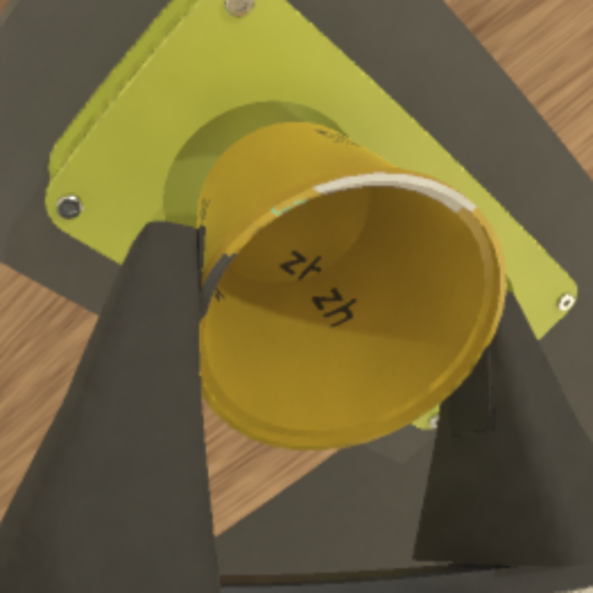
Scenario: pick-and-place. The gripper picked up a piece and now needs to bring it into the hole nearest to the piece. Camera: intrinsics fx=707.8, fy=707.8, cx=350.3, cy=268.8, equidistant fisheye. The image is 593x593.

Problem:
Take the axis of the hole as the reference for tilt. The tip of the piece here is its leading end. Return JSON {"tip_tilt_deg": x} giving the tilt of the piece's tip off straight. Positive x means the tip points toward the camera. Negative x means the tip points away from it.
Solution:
{"tip_tilt_deg": -2}
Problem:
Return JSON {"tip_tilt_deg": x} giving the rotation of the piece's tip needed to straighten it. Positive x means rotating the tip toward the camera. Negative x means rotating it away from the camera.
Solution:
{"tip_tilt_deg": 2}
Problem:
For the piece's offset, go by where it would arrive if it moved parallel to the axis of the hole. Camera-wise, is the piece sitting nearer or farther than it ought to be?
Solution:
nearer
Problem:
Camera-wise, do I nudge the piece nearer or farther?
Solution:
farther
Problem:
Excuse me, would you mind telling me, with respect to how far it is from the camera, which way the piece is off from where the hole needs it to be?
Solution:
Too near the camera
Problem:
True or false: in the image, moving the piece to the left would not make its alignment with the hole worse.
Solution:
True
